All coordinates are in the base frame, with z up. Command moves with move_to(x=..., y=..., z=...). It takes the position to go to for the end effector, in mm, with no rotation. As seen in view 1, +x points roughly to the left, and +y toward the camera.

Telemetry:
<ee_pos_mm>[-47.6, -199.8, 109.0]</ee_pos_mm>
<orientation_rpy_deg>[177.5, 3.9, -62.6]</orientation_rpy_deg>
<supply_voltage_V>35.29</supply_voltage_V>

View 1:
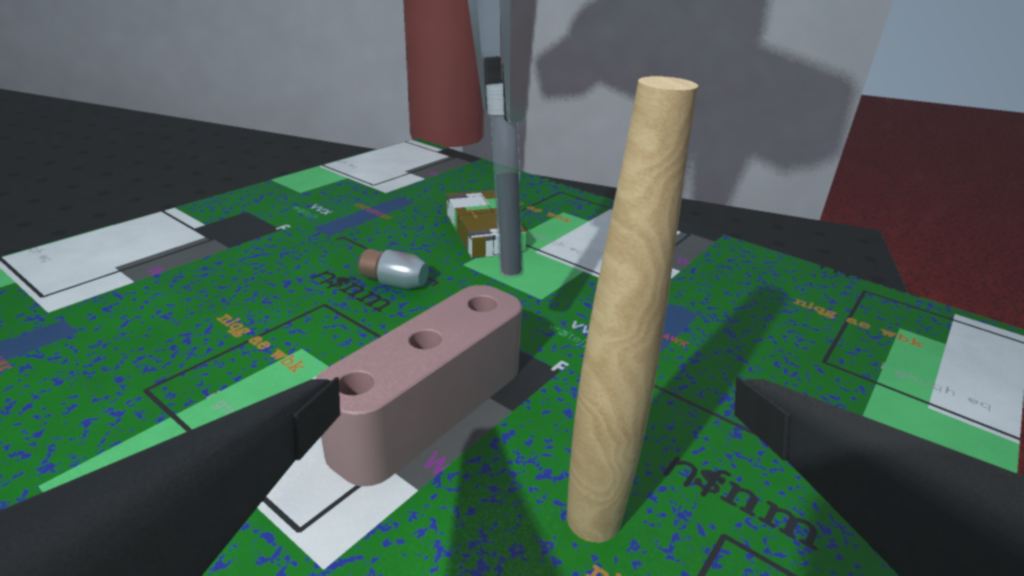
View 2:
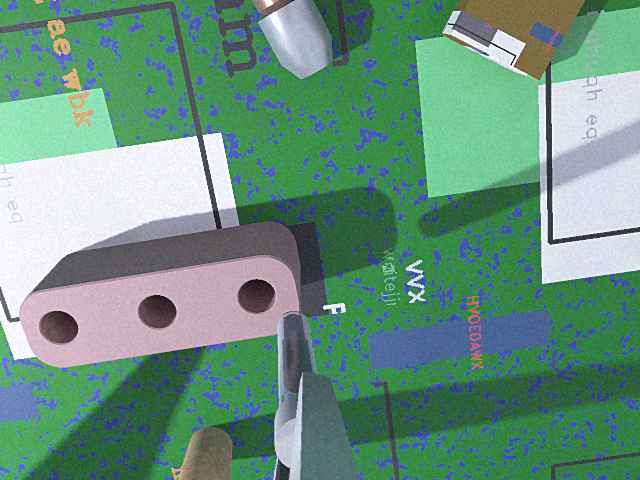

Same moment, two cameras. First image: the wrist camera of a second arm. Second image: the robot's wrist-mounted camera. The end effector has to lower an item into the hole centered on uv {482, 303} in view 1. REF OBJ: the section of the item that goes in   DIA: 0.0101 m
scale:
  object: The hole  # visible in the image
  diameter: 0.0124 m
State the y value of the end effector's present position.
-199.8 mm

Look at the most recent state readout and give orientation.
[177.5, 3.9, -62.6]

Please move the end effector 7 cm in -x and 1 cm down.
move_to(x=-117.6, y=-199.8, z=99.0)
